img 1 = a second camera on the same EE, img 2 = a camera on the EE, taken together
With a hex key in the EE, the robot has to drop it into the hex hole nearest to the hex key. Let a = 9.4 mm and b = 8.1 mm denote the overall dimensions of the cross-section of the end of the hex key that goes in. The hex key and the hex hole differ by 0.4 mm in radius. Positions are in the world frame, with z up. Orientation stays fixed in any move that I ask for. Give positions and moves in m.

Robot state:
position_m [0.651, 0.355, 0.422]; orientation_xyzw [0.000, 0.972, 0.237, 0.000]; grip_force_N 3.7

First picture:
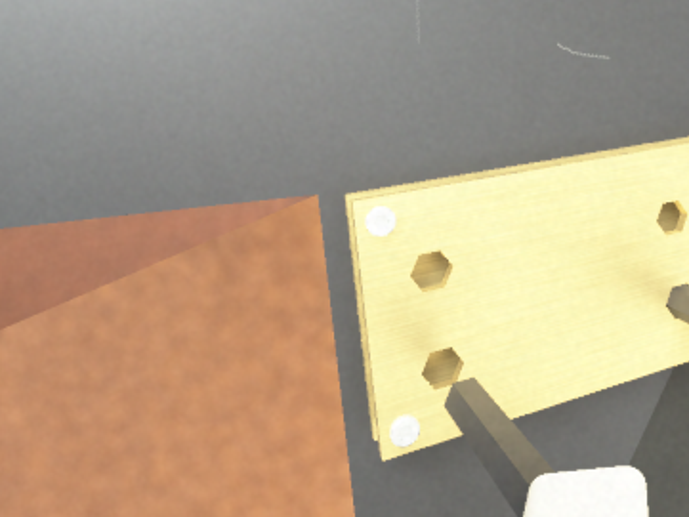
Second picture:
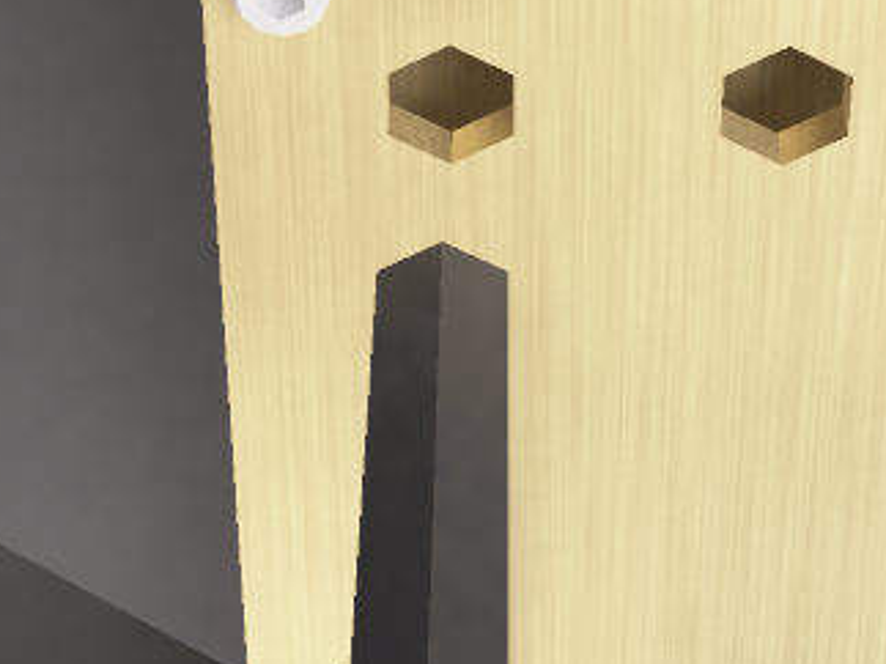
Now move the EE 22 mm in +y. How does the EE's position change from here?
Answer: [0.000, 0.022, 0.000]

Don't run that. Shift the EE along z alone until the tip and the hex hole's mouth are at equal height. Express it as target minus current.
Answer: [0.000, 0.000, -0.019]
